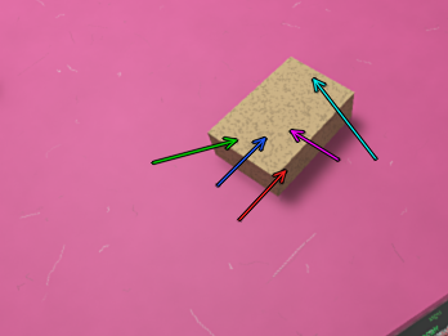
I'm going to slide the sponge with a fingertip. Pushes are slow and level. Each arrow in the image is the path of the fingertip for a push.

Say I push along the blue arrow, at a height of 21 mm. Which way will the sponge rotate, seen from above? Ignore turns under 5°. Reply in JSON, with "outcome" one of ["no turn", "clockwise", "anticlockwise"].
{"outcome": "no turn"}
